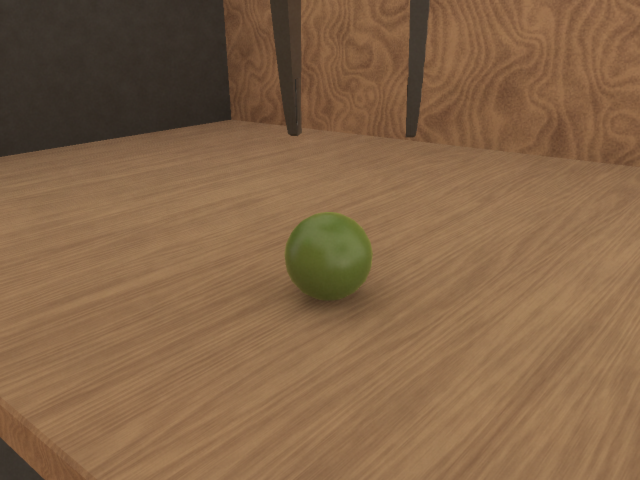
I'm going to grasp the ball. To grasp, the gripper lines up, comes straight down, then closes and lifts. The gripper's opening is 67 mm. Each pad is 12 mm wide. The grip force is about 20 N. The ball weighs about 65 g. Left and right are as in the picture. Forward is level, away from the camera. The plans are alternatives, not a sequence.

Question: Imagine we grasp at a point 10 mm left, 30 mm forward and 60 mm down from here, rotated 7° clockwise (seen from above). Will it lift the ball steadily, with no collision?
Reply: No

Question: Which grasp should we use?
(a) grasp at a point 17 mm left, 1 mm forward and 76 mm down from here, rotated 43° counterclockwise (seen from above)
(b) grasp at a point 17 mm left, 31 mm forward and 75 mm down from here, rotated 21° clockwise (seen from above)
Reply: (a)

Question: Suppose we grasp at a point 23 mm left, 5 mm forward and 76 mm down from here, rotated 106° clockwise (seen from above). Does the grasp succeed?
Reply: Yes

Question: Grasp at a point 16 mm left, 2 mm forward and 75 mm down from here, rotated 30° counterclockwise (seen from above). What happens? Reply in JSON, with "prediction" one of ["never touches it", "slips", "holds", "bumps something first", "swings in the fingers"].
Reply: {"prediction": "holds"}

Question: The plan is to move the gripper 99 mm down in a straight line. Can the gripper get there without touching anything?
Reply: No

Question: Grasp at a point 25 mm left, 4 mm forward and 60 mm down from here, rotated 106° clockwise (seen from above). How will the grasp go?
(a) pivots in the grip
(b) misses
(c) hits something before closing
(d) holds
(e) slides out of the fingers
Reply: e

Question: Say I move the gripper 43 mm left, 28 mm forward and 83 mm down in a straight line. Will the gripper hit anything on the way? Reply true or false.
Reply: true

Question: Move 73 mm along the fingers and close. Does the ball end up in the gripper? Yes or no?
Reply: No

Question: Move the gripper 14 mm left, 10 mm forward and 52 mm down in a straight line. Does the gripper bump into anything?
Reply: No.

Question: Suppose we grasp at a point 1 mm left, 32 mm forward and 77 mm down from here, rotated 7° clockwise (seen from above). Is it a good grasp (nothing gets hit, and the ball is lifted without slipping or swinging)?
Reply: No

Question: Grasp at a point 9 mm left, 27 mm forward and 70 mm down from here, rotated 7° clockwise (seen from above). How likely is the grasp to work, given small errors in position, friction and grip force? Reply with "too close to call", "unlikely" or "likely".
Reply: unlikely

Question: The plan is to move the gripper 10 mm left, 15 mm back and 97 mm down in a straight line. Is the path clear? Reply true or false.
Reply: false

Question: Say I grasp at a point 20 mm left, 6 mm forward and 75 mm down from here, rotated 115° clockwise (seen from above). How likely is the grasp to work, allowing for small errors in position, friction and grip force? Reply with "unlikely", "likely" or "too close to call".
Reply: likely
